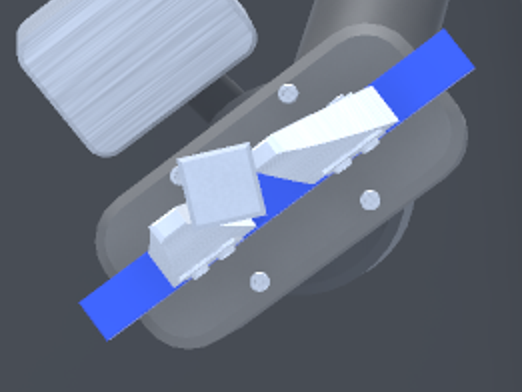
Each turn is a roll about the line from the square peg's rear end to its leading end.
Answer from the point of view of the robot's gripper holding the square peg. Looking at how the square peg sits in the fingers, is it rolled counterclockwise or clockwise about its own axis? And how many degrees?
24 deg counterclockwise
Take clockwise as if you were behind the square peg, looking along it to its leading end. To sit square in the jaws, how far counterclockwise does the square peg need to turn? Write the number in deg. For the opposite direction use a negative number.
-24
